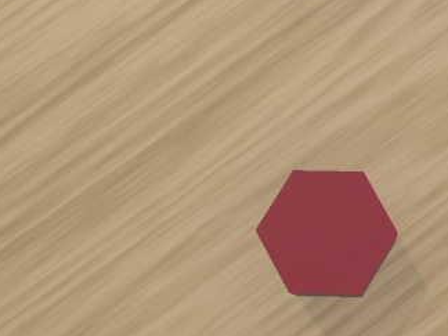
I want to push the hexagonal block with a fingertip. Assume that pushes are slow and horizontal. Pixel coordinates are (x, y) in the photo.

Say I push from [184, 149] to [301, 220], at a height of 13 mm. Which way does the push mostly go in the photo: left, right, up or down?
right

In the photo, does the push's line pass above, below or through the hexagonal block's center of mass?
Through it

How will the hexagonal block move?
It slides along with almost no turn.
